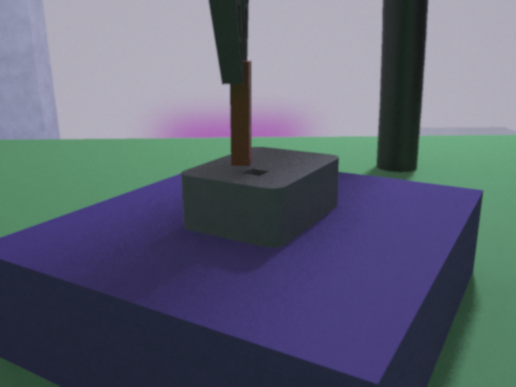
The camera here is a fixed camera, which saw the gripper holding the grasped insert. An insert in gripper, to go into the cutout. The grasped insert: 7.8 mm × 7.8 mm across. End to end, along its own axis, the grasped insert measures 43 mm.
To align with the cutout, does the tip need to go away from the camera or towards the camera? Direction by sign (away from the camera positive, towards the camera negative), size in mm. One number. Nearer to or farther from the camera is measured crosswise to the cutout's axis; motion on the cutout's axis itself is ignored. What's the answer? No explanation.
-0.2

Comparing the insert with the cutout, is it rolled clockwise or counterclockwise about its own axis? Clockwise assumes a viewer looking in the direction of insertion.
counterclockwise

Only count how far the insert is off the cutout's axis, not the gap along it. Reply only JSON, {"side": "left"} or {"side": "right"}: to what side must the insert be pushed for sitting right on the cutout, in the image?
{"side": "right"}

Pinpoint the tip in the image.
(241, 163)

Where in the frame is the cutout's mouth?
(256, 172)

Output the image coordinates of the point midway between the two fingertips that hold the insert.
(234, 82)

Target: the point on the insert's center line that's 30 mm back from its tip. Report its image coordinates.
(240, 92)

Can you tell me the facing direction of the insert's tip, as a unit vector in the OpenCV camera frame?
[0.00, 0.96, 0.29]

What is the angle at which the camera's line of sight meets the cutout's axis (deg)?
75°

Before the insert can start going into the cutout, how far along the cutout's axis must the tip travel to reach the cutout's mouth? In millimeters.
3.7 mm

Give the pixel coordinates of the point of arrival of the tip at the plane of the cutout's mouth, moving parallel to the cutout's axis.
(241, 172)

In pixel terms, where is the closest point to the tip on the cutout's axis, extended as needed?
(255, 163)

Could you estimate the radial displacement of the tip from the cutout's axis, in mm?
6.2 mm
